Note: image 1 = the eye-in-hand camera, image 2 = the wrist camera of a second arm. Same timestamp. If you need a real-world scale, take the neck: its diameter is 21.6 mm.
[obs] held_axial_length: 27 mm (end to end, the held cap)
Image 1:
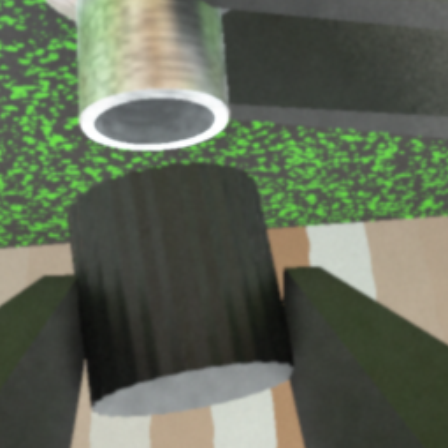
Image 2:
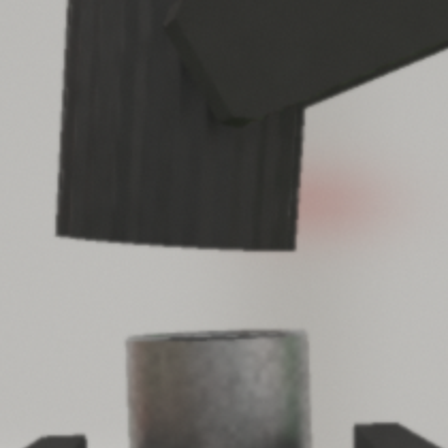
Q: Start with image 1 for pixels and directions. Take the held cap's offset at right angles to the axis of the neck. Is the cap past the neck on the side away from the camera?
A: Yes
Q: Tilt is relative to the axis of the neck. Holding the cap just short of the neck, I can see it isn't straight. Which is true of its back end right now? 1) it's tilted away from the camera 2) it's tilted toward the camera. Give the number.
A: 2
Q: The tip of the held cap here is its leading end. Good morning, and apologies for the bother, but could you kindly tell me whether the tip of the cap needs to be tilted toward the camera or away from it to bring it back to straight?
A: Toward
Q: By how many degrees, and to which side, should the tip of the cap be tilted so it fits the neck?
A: 6° to the right
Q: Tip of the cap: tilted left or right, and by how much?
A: Left by 6°
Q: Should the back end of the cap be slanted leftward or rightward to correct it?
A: It should be slanted leftward.
